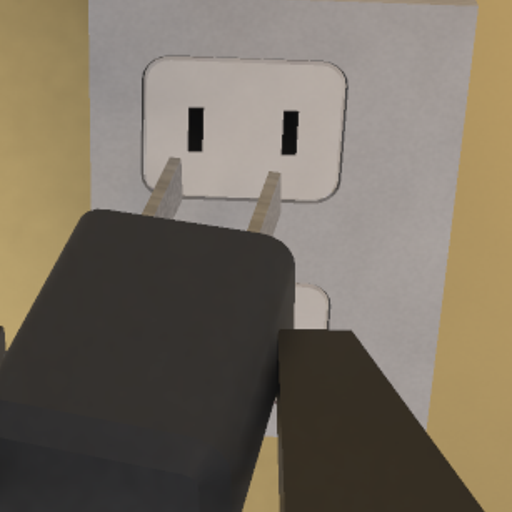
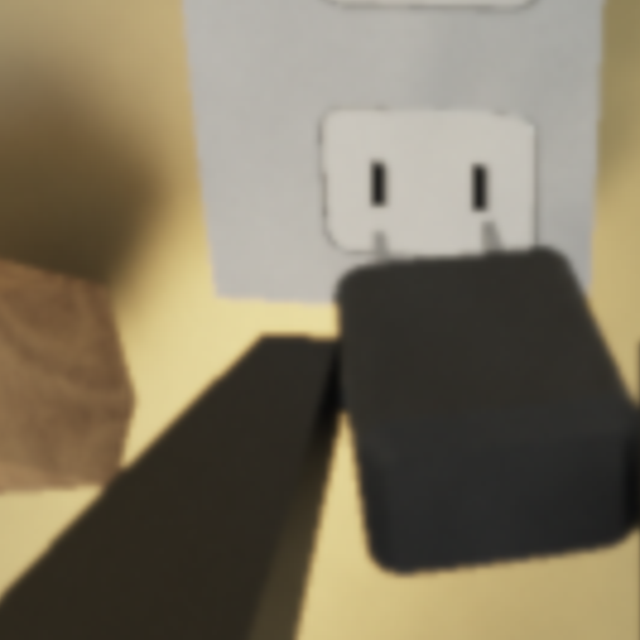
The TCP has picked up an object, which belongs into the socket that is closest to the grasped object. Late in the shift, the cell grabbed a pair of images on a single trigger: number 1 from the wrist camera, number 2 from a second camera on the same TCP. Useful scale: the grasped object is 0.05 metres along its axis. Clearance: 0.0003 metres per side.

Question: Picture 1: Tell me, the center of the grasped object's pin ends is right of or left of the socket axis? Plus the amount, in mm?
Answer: left, 2.1 mm
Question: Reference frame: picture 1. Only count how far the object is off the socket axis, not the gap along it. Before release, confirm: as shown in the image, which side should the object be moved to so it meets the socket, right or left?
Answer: Right
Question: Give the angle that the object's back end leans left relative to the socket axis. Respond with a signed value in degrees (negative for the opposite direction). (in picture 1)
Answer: +13.4
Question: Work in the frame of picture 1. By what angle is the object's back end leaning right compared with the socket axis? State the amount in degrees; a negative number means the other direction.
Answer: -13.4
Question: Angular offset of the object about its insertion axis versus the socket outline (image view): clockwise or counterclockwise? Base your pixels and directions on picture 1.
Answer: counterclockwise
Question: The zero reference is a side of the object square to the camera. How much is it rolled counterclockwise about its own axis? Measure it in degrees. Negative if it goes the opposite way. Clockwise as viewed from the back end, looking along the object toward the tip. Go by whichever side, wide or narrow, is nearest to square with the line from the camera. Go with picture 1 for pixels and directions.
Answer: +18.5
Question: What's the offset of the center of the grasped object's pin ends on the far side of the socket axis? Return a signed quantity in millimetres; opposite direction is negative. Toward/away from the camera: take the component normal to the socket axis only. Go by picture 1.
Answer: -0.1
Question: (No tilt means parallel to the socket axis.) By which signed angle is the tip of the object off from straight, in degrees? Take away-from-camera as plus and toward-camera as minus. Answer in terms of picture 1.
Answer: -6.9°
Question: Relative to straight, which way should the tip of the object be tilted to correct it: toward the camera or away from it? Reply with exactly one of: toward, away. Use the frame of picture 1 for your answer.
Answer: away
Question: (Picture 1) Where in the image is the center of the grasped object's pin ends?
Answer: (225, 183)
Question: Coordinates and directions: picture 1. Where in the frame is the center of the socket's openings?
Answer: (242, 131)
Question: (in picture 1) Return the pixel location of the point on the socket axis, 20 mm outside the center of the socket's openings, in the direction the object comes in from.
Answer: (242, 211)
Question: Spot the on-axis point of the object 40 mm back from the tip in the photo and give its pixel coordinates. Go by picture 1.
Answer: (126, 423)
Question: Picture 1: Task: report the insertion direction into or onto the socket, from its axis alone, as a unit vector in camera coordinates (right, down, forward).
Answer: [0.03, -0.41, 0.91]
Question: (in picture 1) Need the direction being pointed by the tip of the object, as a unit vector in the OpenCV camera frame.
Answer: [0.26, -0.50, 0.83]
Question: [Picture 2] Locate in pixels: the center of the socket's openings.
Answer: (429, 186)
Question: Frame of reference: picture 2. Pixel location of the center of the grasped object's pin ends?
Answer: (434, 248)
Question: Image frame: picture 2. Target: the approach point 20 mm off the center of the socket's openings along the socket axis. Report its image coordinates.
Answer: (410, 278)
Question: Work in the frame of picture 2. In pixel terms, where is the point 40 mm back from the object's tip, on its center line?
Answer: (489, 442)
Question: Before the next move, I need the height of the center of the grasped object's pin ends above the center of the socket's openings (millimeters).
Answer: 13.7 mm
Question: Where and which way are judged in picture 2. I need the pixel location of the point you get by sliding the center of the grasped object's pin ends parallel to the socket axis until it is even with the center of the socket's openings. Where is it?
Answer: (445, 187)
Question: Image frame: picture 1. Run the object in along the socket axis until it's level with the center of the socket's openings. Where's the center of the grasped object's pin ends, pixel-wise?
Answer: (227, 130)
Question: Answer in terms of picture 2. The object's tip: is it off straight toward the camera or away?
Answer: Away, by 9.5°.
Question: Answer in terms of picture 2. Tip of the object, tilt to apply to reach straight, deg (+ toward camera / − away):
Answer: 9.5°
